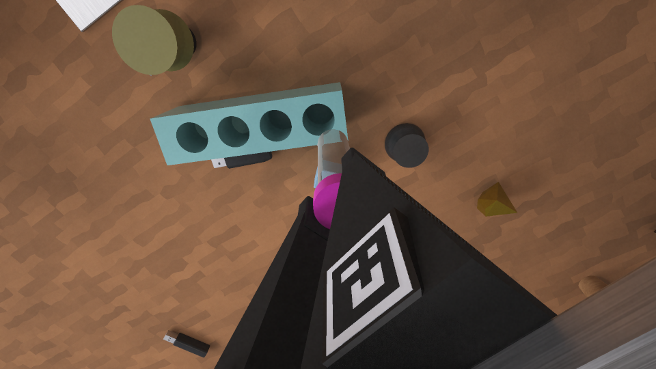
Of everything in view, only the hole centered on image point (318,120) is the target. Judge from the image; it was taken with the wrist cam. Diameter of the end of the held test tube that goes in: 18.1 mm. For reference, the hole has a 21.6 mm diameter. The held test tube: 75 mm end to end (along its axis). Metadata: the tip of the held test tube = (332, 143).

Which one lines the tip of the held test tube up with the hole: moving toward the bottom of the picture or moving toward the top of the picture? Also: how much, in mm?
Up, 7.5 mm
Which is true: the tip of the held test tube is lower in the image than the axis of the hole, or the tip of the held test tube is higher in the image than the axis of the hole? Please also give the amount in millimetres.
Lower, 7.5 mm
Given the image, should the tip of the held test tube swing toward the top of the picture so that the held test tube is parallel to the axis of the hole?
No
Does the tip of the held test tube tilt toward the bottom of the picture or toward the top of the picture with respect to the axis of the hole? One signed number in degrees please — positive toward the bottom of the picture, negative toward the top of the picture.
-2
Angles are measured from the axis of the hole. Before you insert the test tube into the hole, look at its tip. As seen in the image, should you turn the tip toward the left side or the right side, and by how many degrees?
The right side, 2 degrees
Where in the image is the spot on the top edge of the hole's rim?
(318, 103)
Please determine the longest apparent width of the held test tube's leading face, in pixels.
27 px
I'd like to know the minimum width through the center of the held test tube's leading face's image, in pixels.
26 px
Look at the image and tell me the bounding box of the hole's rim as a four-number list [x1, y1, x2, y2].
[302, 103, 334, 135]
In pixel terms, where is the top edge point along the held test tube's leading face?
(332, 130)
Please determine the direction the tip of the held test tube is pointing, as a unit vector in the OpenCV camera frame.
[-0.03, -0.44, 0.90]
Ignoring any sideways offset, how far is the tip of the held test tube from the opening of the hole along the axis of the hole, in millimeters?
Unclear when looking along the axis: probably 26 to 48 mm. A look from the side would help.
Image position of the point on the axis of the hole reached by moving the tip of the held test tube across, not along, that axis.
(316, 131)
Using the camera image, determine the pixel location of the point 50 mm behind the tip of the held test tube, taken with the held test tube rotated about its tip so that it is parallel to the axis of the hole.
(333, 175)
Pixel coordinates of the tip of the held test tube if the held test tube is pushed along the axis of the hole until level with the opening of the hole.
(332, 131)
